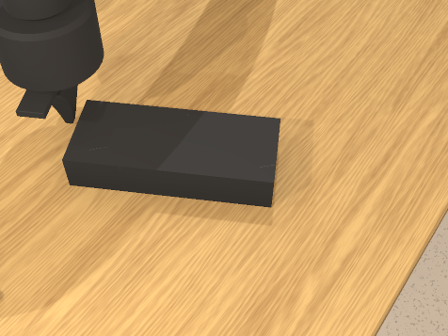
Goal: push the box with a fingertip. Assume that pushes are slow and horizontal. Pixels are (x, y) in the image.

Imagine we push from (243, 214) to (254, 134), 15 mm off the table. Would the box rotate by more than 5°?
Yes
